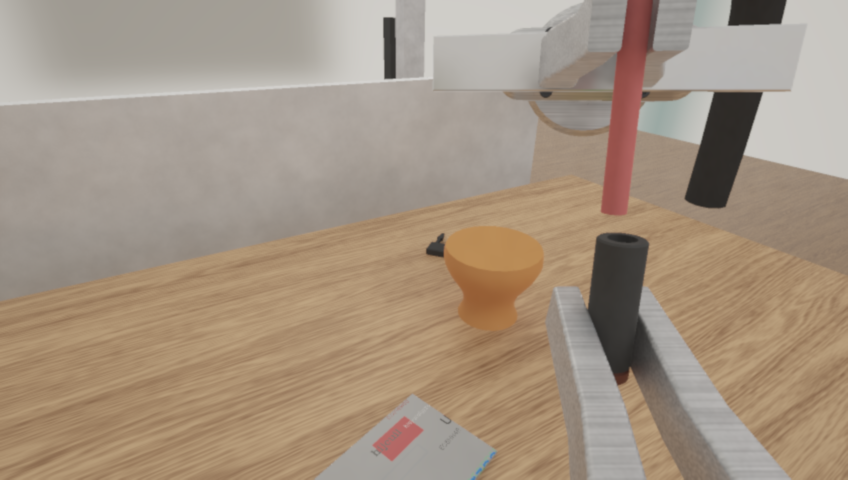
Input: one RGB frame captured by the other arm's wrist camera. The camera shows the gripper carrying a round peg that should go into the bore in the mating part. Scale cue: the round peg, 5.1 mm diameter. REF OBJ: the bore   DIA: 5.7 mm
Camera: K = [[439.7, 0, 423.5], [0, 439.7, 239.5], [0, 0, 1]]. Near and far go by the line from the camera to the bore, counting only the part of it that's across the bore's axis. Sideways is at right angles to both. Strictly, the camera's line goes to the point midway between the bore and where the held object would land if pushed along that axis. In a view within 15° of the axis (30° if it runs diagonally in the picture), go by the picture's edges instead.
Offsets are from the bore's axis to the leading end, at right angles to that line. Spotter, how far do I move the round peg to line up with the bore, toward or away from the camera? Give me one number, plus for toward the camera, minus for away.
+7.4 mm

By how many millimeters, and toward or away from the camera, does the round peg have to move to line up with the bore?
7.4 mm toward the camera.

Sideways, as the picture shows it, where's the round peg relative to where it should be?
Too far left

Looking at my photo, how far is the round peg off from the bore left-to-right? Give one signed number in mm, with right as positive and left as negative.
-2.2 mm
